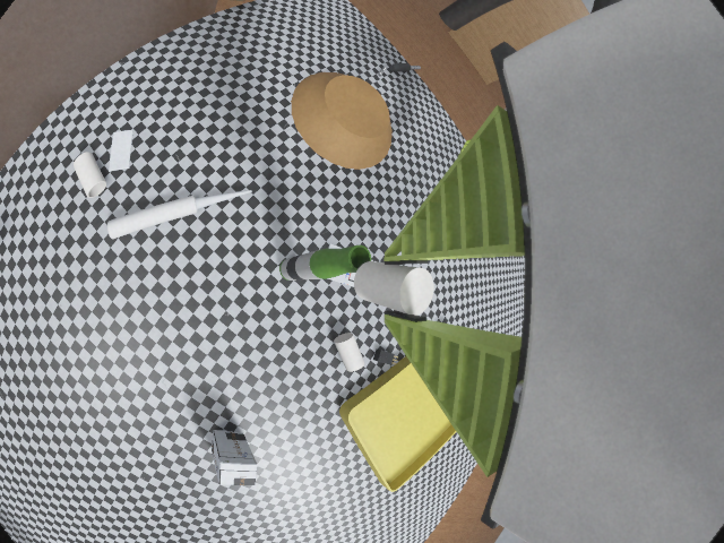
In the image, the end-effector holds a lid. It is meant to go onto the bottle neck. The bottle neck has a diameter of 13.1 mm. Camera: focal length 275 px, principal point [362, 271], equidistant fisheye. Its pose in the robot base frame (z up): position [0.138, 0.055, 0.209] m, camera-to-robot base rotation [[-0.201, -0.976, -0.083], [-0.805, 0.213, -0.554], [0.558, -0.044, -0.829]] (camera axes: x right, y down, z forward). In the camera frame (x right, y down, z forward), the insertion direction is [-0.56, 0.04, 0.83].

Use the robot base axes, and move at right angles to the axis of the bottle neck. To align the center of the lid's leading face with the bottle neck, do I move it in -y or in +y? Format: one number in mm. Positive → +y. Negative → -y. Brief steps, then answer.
Move down in the image ≈ -10.7 mm, along [-0.99, 0.14, 0.00]
Move away from the camera ≈ 1.5 mm, along [-0.14, -0.99, 0.00]
y: -10.7 × 0.14 + 1.5 × -0.99 = -3.0 mm
Answer: -3.0
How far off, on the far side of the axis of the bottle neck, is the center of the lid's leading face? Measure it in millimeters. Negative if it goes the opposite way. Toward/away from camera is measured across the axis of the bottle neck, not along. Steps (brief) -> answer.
Leading end at [370, 280], bottle neck at [360, 258]
Gap along the axis ≈ 8.3 mm
Pushed straight on, it lands at [359, 281]
Its miss has a component of 2.7 px towards the camera
Scale that way ≈ 1.77 px/mm
Offset = 2.7 / 1.77 = 1.5 mm
Answer: -1.5
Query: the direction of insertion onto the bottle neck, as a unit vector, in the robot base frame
[0.00, 0.00, -1.00]
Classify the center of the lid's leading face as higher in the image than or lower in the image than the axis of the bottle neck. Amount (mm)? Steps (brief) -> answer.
Leading end at [370, 280], bottle neck at [360, 258]
Gap along the axis ≈ 8.3 mm
Pushed straight on, it lands at [359, 281]
Its miss has a component of 22.7 px down in the image
Scale that way ≈ 2.12 px/mm
Offset = 22.7 / 2.12 = 10.7 mm
Answer: 10.7 mm lower
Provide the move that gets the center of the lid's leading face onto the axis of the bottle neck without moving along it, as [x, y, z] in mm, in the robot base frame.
[10.4, -3.0, 0.0]
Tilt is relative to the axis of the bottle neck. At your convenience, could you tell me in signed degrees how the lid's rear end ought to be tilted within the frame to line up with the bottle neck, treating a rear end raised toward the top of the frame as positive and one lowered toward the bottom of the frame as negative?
+9°
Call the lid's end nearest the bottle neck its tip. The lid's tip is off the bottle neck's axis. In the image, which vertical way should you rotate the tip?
Down
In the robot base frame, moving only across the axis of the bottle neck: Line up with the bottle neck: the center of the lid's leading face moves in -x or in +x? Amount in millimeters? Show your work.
Move down in the image ≈ -10.7 mm, along [-0.99, 0.14, 0.00]
Move away from the camera ≈ 1.5 mm, along [-0.14, -0.99, 0.00]
x: -10.7 × -0.99 + 1.5 × -0.14 = 10.4 mm
Answer: 10.4 mm +x
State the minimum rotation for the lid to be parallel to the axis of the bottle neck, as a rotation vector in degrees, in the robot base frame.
[2, 9, 0]
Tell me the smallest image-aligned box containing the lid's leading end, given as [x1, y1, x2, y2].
[353, 261, 385, 300]
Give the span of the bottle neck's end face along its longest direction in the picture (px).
28
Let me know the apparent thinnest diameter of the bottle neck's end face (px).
23
